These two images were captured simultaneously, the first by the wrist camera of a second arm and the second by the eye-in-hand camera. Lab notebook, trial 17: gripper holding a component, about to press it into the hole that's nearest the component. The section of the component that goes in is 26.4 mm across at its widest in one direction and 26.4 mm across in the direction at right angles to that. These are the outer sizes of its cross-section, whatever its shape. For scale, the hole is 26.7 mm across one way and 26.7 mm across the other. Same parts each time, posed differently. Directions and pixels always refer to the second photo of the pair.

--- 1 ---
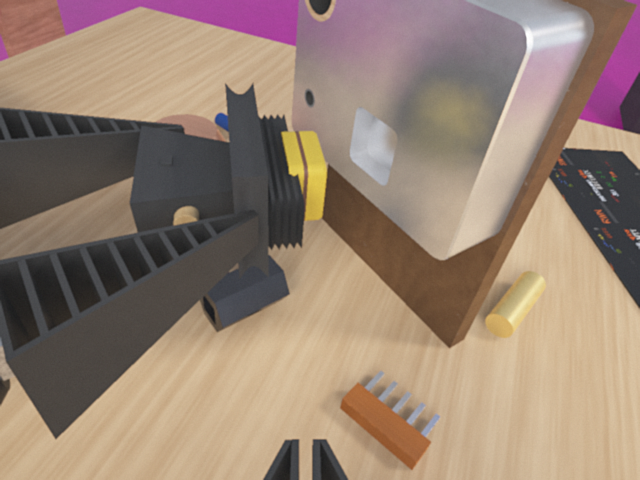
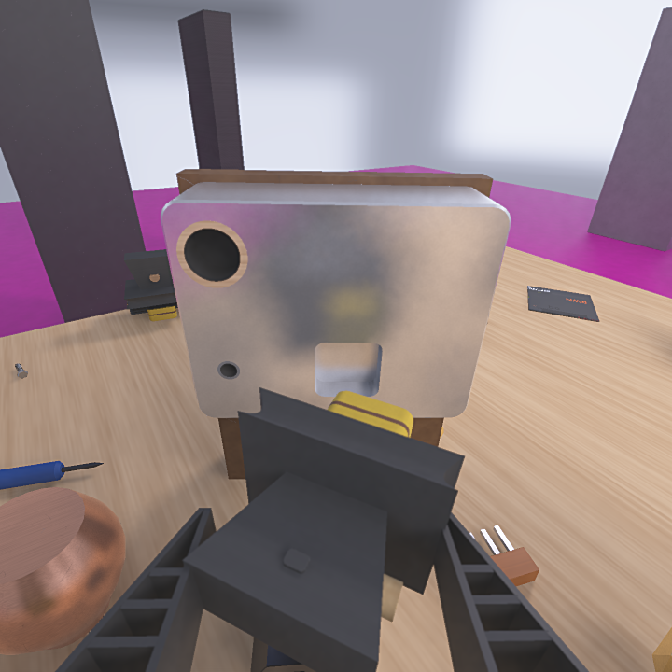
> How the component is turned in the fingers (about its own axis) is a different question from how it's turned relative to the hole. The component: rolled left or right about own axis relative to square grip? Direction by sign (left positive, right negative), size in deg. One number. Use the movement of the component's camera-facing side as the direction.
-2
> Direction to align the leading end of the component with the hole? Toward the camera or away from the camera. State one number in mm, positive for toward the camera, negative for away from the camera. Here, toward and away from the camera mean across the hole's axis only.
1.3
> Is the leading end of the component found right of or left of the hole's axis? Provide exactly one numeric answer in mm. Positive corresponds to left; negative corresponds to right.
-6.6

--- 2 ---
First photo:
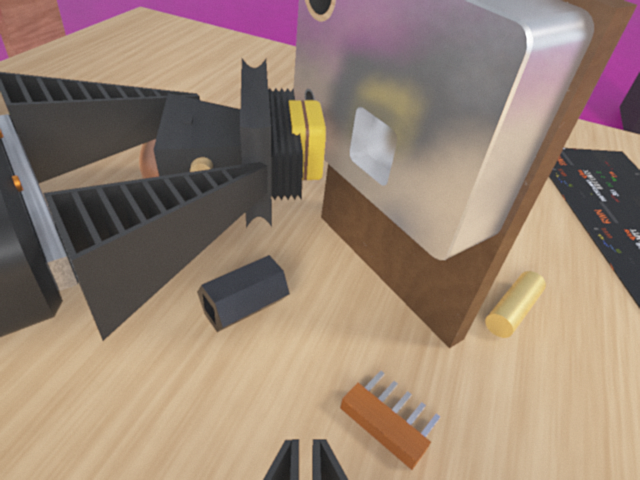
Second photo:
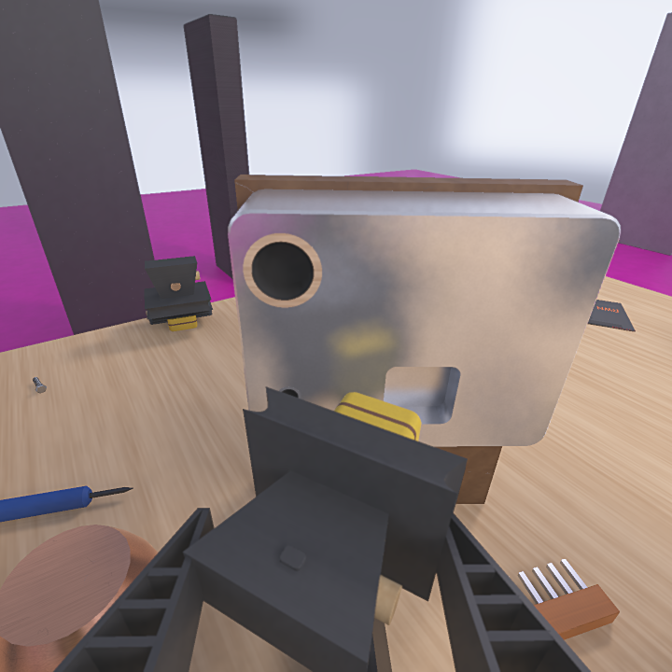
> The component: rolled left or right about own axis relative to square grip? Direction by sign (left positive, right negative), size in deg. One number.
1
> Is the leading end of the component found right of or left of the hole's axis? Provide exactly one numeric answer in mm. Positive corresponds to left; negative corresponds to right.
16.0
